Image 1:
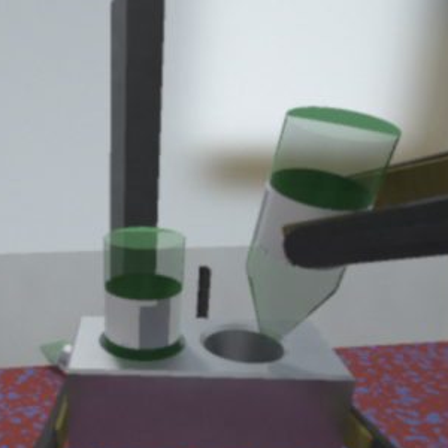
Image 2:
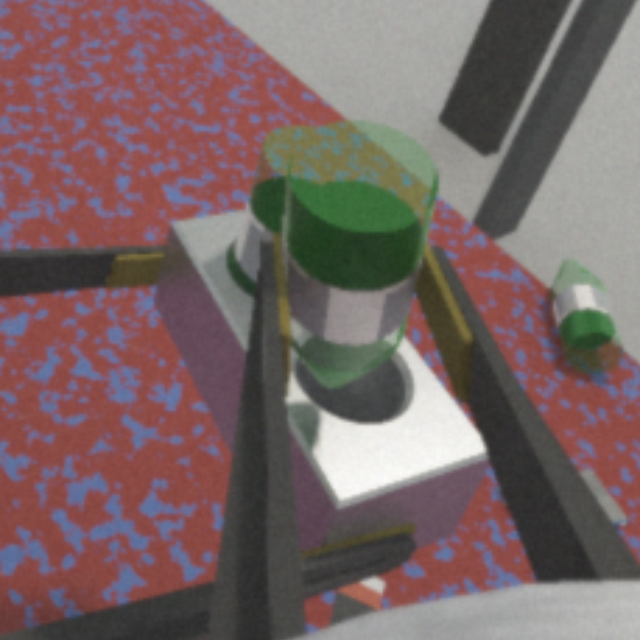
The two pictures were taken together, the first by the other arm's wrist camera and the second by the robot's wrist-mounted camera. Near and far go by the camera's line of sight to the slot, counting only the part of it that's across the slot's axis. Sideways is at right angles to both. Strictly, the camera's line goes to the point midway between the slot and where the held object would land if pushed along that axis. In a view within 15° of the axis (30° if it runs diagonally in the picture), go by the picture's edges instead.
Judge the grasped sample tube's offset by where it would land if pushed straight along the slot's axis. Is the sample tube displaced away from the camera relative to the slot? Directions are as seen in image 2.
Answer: No
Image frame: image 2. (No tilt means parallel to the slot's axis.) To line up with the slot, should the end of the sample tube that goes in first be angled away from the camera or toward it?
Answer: toward
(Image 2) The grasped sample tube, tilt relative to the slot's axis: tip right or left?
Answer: Right
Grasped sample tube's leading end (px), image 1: [270, 335]
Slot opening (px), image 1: [244, 342]
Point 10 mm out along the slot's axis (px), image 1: [247, 312]
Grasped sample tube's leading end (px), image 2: [331, 375]
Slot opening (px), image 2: [351, 370]
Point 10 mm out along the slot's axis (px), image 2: [364, 338]
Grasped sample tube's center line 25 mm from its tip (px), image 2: [342, 302]
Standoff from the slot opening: 7.4 mm
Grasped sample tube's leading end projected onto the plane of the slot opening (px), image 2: [322, 399]
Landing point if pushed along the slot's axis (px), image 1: [267, 358]
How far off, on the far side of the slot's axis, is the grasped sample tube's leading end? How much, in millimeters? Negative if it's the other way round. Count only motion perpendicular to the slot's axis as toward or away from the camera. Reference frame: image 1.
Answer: -8.7
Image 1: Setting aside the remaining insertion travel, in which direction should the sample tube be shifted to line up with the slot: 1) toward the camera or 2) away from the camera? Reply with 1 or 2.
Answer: 2
